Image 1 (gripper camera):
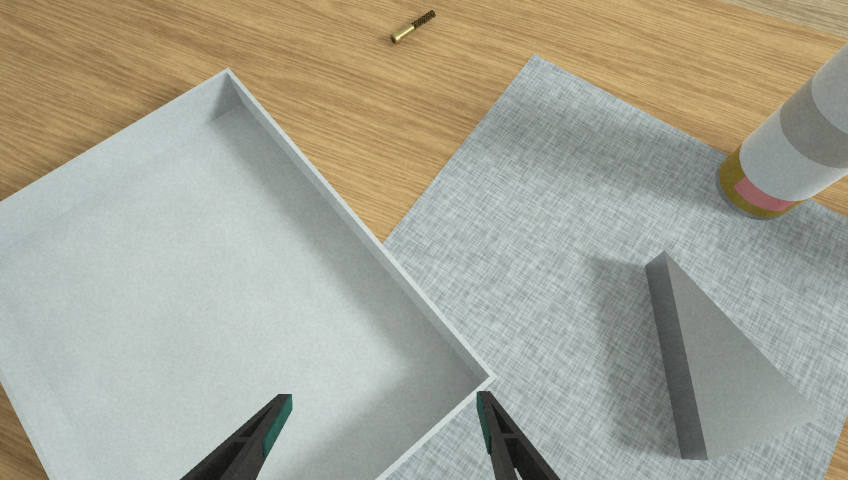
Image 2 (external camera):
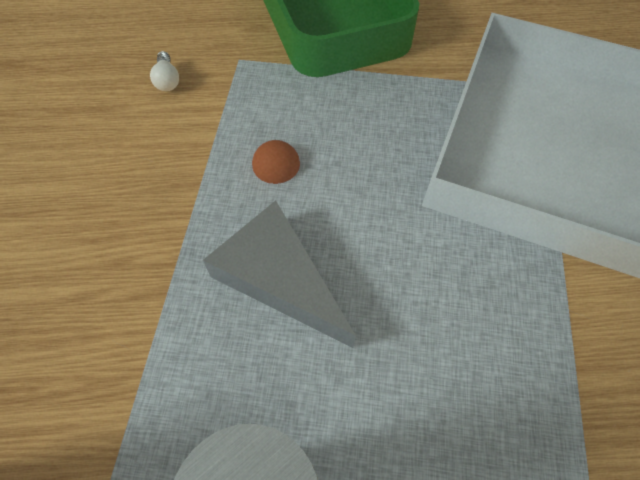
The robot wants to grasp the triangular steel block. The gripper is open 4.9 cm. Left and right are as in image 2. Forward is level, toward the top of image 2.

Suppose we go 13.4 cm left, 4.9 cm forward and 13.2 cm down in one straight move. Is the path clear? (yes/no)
yes
